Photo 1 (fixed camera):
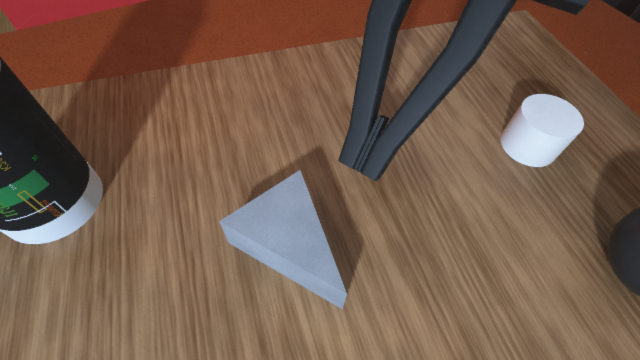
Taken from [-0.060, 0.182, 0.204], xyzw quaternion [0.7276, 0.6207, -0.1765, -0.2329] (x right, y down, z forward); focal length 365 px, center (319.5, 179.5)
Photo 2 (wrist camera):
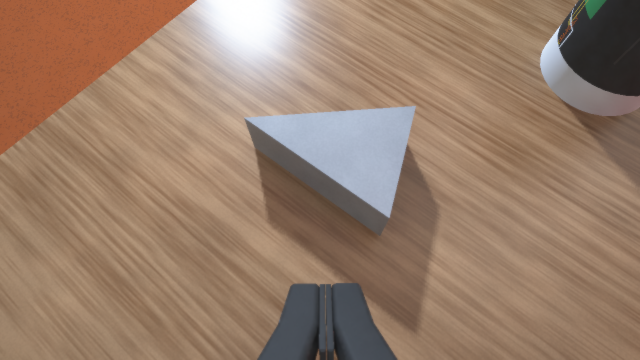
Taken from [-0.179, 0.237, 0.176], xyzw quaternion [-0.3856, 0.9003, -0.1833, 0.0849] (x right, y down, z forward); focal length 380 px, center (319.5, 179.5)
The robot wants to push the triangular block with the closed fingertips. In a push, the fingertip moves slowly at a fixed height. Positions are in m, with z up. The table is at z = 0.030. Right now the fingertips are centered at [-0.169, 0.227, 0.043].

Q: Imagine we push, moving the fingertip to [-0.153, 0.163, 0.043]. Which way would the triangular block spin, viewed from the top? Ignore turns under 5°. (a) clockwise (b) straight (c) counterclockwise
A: c
